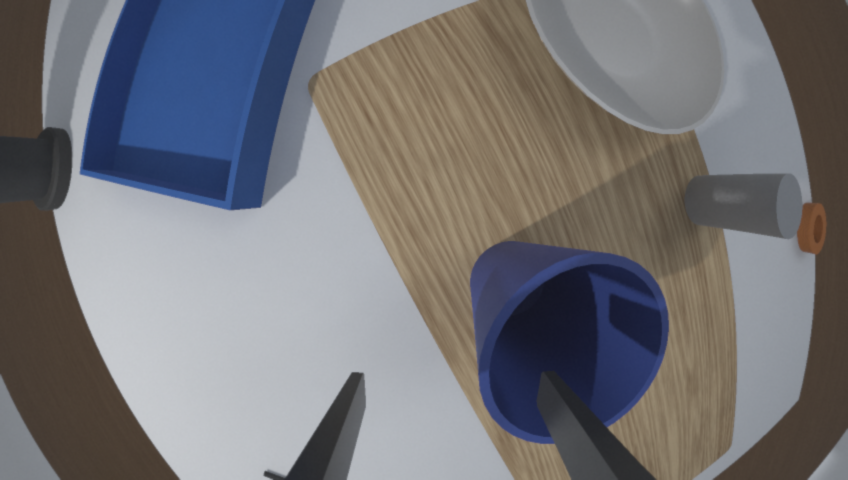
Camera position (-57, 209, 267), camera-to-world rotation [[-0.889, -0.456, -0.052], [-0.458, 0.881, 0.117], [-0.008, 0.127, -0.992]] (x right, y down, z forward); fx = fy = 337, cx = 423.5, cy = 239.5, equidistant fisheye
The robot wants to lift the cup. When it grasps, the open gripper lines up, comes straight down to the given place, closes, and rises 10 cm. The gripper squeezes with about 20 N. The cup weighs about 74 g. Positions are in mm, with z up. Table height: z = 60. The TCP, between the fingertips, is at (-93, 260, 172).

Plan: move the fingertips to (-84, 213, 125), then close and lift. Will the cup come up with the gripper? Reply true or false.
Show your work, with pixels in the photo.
Open fingertips: (409, 232) and (542, 235)
Their height above the table: 65 mm
Way in: a finger hits the cup at (598, 253).
Answer: false

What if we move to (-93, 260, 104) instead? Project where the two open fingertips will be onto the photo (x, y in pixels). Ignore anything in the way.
(387, 317) and (499, 318)

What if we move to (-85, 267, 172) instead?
(334, 392) and (508, 395)
